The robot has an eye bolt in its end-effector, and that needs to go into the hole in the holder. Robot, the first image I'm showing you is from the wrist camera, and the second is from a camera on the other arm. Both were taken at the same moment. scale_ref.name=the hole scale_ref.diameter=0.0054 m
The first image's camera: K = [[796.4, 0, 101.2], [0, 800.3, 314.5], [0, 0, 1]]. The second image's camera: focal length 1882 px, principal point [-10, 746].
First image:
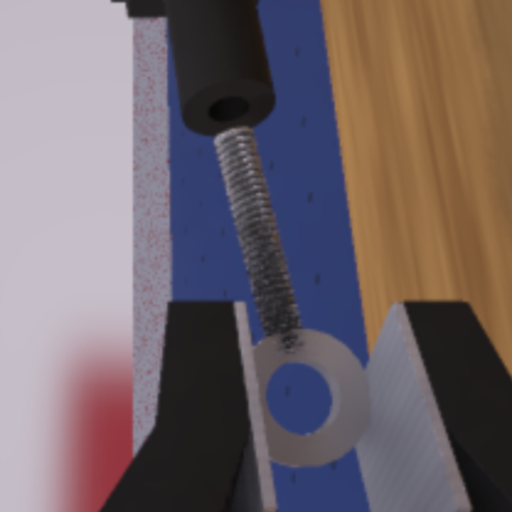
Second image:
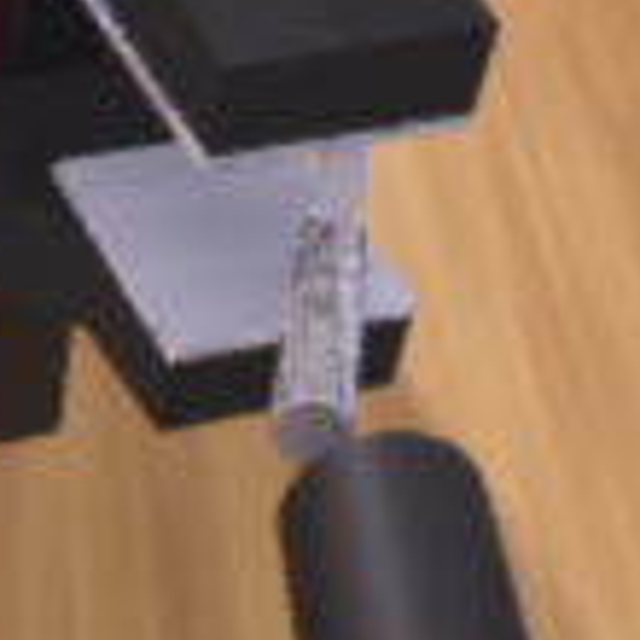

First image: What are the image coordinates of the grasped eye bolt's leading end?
[233, 135]
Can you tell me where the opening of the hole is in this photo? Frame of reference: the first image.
[228, 109]
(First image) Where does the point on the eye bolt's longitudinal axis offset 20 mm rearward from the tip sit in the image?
[273, 294]
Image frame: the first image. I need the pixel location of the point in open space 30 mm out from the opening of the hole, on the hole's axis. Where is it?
[267, 329]
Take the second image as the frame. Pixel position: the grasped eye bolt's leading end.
[311, 432]
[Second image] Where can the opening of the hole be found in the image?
[381, 514]
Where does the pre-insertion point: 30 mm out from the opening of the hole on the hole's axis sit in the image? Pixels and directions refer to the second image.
[319, 231]
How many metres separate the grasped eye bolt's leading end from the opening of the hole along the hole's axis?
0.006 m
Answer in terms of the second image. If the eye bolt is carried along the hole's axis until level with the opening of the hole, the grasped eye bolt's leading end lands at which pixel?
[323, 500]
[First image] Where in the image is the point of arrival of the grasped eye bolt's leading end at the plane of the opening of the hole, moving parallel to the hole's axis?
[225, 92]
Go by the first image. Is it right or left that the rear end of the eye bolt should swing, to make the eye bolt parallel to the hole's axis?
Left
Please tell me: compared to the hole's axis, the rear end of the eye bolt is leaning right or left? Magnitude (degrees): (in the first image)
4° right
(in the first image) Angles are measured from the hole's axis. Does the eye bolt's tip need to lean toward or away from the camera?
It needs to lean away from the camera.
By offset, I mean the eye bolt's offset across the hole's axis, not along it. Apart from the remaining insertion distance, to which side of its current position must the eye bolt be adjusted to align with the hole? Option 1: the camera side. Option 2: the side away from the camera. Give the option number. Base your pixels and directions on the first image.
2
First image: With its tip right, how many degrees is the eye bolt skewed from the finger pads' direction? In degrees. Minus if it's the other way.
-12
